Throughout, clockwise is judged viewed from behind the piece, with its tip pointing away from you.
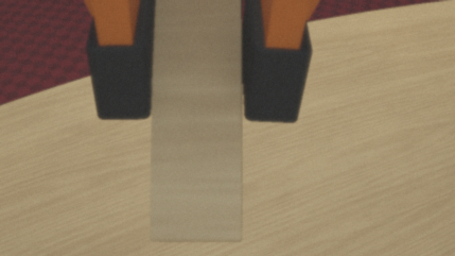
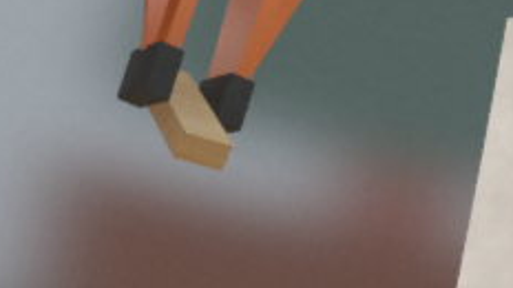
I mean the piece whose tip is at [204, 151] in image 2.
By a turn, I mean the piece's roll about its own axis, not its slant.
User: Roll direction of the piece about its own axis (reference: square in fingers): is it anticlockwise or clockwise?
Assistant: clockwise

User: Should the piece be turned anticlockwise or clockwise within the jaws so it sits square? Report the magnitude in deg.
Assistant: 5.9° anticlockwise
